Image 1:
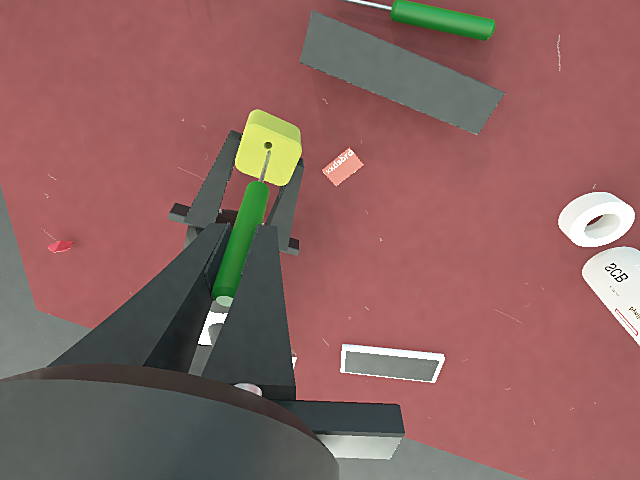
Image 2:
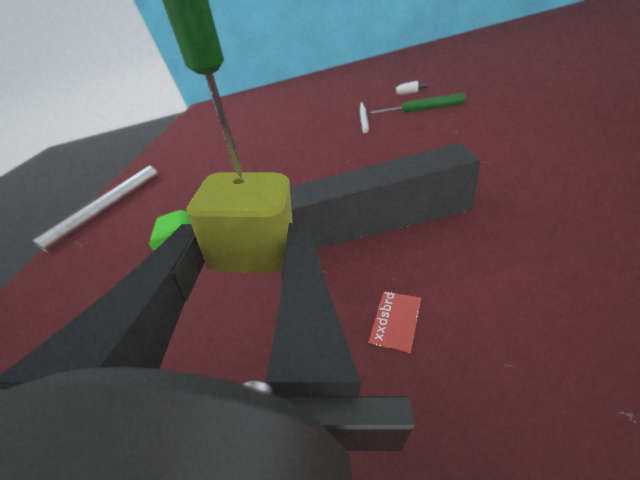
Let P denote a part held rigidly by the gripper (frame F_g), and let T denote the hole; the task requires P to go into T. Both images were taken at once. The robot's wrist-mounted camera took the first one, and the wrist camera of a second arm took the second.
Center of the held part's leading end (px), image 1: [270, 150]
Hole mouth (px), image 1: [268, 145]
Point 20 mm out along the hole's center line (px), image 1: [266, 162]
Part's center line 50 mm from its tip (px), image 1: [252, 211]
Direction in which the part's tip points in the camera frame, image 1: [0.02, -0.73, 0.68]
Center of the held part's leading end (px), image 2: [241, 178]
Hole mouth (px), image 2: [238, 180]
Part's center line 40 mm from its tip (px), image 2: [199, 43]
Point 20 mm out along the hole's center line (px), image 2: [226, 122]
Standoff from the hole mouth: 1.6 mm
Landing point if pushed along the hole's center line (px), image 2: [242, 182]
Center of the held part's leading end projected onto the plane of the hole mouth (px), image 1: [270, 148]

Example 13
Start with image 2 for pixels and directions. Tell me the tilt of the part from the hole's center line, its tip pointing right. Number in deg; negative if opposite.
5

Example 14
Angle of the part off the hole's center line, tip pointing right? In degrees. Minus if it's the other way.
5

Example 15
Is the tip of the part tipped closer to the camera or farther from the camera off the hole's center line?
Farther

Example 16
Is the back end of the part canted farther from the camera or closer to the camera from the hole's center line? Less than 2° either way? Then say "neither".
Closer
